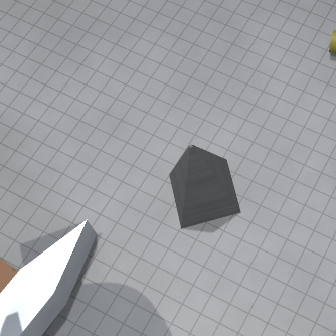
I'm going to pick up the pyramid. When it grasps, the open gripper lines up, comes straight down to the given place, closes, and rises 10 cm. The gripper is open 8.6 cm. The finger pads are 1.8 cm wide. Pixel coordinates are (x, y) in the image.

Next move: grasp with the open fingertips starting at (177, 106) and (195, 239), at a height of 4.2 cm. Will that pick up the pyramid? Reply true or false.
true
